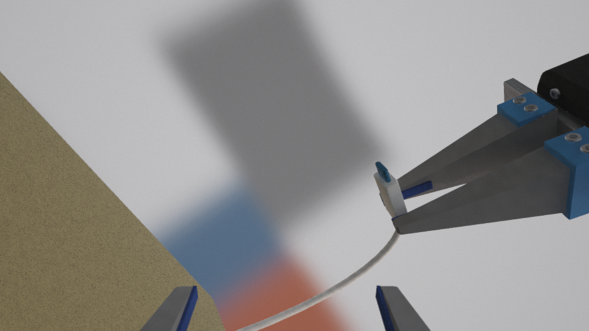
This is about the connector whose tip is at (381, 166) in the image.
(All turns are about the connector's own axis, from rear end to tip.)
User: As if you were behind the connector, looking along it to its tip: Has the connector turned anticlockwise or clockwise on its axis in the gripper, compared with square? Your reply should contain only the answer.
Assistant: Clockwise
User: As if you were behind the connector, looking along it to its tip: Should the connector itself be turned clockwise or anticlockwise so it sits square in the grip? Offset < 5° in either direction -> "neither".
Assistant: Anticlockwise
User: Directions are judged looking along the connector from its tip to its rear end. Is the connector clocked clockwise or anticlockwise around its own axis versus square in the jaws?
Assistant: Anticlockwise
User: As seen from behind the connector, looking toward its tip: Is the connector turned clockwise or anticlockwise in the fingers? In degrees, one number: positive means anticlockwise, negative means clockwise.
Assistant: -11
